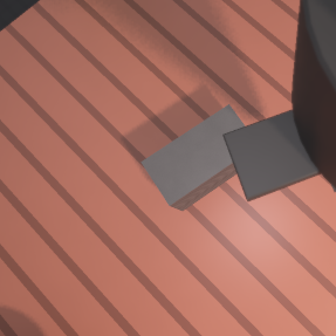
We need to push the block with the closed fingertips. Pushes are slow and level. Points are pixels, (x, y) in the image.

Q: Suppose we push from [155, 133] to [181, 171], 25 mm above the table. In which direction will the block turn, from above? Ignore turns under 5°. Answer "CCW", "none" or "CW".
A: CCW

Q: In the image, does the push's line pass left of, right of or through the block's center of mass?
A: Left of it

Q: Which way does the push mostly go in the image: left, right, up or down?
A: down
